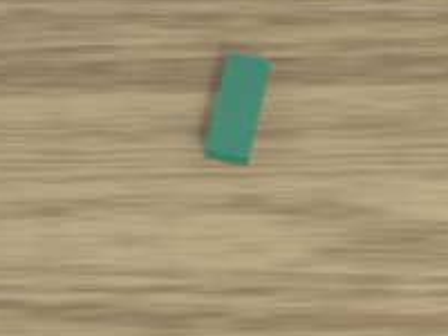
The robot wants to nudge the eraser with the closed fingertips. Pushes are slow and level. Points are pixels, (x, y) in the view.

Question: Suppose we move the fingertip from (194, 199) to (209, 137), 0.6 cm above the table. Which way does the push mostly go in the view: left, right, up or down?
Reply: up

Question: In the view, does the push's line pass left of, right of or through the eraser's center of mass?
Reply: Left of it

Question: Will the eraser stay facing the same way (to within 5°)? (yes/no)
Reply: no
